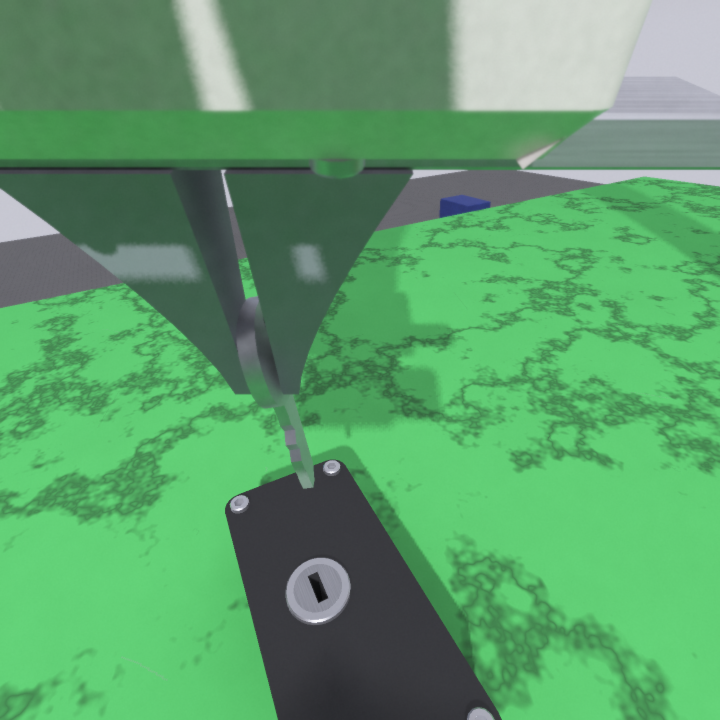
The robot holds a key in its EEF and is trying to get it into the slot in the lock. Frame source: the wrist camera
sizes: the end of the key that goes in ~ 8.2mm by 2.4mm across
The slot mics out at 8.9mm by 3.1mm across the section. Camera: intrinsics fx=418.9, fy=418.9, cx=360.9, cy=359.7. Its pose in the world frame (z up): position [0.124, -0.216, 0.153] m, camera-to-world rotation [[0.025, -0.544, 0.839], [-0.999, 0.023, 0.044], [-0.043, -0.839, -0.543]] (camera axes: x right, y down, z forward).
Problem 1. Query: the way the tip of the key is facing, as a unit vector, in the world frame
[-0.11, -0.14, -0.98]
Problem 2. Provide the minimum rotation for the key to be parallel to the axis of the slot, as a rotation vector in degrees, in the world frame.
[8, -6, 0]
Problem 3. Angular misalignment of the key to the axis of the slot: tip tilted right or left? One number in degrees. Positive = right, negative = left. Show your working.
Tip at (308, 484)
30 mm back along its center line: (275, 376)
If it were straight, that would be at (292, 383)
The difference has a component of 15.6 px left
At about 4.96 px/mm, that's 15.6 / 4.96 = 3.1 mm
Its rear end leans asin(3.1 / 30) = 6° that way, so its tip points right
=> 6
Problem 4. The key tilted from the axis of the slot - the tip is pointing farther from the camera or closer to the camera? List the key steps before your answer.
If it were straight, the key would be seen about 42° from end-on
It's seen about 50° from end-on
Its rear end leans 50 - 42 = 8° farther from the camera, so its tip points closer to the camera
=> closer
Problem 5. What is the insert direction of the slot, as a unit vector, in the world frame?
[0.00, 0.00, -1.00]
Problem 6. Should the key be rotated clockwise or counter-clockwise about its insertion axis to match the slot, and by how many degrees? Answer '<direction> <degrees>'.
counter-clockwise 26
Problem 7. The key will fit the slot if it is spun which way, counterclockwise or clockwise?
counterclockwise
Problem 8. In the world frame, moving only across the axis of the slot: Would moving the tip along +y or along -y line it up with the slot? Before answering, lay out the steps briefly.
Move right ≈ -2.3 mm, along [0.27, -0.96, 0.00]
Move farther from the camera ≈ -0.8 mm, along [0.96, 0.27, 0.00]
y: -2.3 × -0.96 + -0.8 × 0.27 = 2.0 mm
=> +y
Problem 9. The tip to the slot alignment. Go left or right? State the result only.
left
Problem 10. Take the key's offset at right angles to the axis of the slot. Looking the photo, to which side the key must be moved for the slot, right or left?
Left
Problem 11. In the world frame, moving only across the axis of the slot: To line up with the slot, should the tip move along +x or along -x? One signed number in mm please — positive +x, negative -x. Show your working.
Move right ≈ -2.3 mm, along [0.27, -0.96, 0.00]
Move farther from the camera ≈ -0.8 mm, along [0.96, 0.27, 0.00]
x: -2.3 × 0.27 + -0.8 × 0.96 = -1.4 mm
=> -1.4
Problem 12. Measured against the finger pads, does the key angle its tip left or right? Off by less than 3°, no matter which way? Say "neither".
right
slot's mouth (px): (317, 587)
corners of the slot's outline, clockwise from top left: (307, 576), (317, 571), (328, 598), (318, 603)
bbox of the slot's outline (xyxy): [307, 571, 328, 603]
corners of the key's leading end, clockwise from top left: (304, 481), (314, 480), (313, 487), (303, 488)
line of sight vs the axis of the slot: 30°
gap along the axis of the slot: 42.8 mm
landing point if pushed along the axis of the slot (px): (324, 582)
